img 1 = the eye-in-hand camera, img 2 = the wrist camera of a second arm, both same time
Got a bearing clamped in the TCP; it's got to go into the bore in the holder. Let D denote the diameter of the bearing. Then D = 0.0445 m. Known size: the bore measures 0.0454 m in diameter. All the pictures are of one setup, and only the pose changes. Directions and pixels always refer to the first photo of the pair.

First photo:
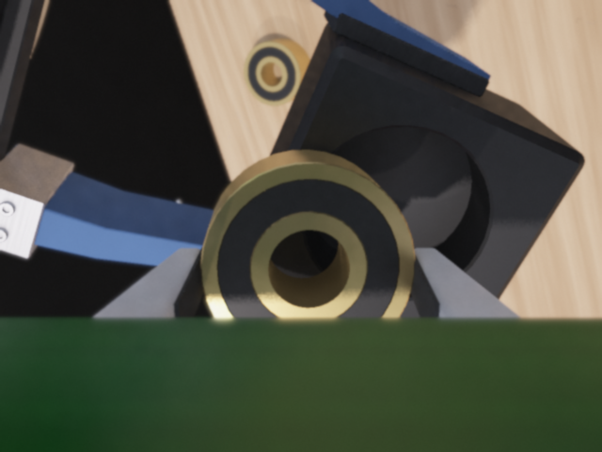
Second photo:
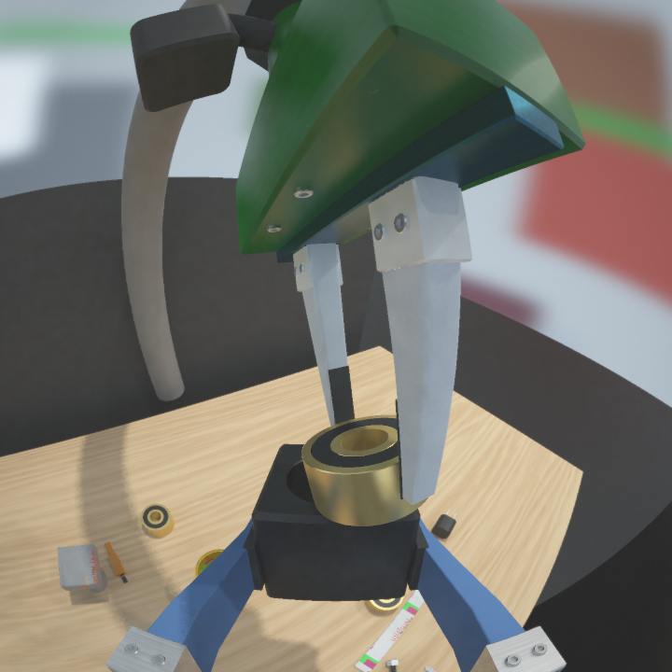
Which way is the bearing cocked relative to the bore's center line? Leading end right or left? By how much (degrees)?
6° left
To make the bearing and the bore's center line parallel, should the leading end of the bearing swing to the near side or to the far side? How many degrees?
10° to the near side
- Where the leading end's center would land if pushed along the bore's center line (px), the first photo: (303, 233)

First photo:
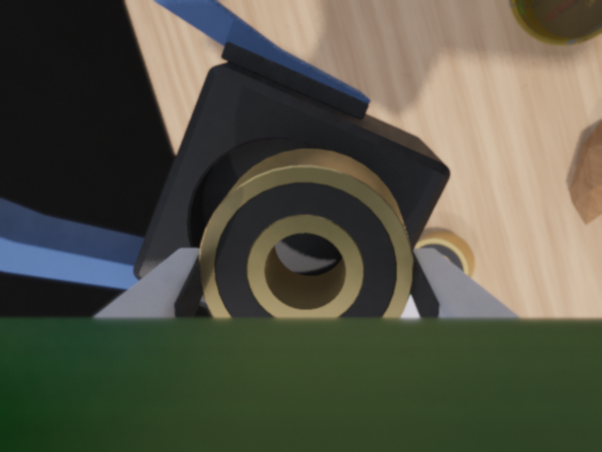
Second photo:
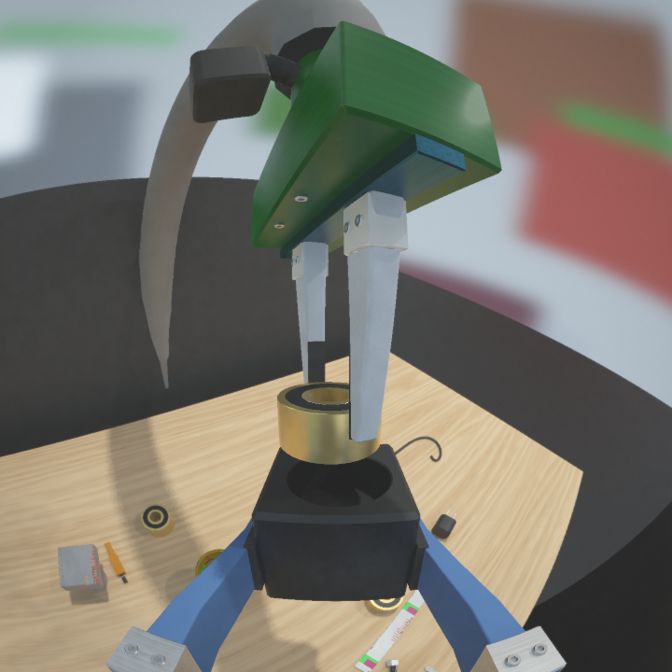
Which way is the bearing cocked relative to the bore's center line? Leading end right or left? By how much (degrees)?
2° right
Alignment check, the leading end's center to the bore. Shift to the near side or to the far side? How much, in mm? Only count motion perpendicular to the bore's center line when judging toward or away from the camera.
1.7 mm to the far side
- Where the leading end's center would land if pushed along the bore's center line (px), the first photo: (310, 225)
